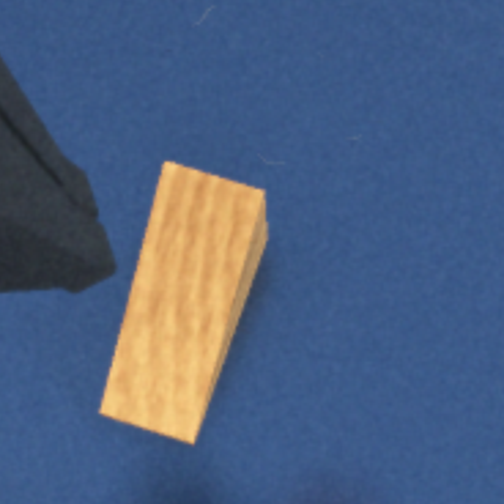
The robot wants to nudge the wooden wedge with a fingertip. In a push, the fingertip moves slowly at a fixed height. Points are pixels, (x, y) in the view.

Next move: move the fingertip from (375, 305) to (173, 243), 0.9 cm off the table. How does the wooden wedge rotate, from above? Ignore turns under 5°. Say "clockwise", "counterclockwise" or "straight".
counterclockwise
